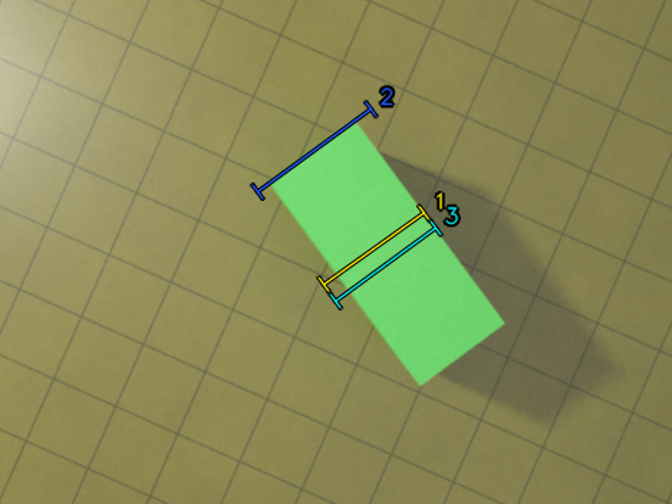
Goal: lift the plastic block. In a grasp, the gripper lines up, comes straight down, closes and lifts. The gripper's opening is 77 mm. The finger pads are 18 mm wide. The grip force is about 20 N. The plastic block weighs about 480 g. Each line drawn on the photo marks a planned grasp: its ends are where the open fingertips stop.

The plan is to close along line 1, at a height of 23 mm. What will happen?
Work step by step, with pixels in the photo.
Open fingertips: [323, 284] and [424, 212]
Way in: clear.
The fingers overlap it by 45 mm from their tips.
Width at the pads: 56 mm
Once gripped, the pads press on it head-on.
Weight: about 480 g
Center of mass: [377, 249], 1 mm horizontally from the middle of where it's gripped
The pads can hold that.
Answer: It's held firmly, and lifts cleanly.
